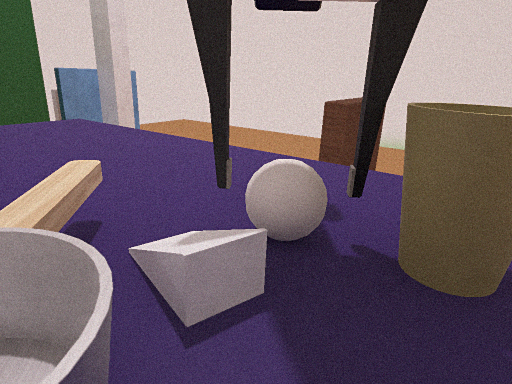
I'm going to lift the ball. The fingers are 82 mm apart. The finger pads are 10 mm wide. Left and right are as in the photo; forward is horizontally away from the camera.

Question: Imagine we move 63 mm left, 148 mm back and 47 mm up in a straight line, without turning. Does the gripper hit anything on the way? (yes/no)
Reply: no
